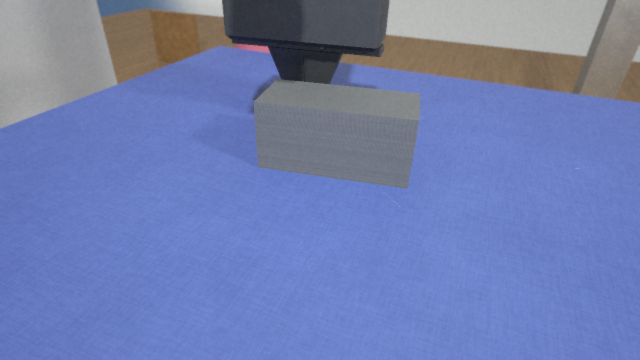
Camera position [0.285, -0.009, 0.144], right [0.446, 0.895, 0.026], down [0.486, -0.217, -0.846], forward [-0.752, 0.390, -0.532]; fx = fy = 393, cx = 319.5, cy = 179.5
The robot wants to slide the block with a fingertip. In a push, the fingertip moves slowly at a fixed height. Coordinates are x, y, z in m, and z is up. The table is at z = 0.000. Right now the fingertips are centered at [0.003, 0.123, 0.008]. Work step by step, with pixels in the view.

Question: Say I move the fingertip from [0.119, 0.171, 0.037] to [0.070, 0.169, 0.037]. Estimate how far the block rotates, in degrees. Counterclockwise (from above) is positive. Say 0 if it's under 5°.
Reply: Center of mass: [338, 130]
Path: [450, 134] to [402, 108]
Looking along the push, its line passes 0.049 m right of the center of mass.
Pushing on the right turns it counterclockwise.
Answer: 22
